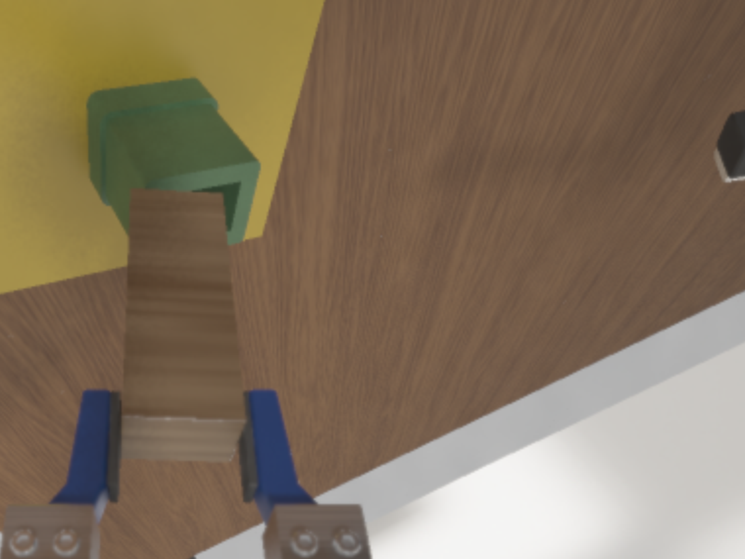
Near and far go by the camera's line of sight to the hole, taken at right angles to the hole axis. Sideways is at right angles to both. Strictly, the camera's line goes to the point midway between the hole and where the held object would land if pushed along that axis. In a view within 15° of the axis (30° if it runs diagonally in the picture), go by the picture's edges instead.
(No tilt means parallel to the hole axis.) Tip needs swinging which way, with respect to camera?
Toward the camera.

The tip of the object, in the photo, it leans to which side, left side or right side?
right

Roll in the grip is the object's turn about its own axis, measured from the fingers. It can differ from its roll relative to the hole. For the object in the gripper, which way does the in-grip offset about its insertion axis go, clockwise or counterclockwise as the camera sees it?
clockwise

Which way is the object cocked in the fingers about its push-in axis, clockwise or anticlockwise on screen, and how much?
clockwise, 3.9°

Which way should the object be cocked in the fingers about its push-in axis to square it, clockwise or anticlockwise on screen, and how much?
anticlockwise, 3.9°

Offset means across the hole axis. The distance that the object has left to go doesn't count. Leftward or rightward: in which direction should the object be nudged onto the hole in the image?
Rightward

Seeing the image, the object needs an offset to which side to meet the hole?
The right

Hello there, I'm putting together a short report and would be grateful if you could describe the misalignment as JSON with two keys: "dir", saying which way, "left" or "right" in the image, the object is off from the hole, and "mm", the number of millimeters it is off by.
{"dir": "left", "mm": 7.0}

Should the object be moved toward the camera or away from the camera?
away from the camera
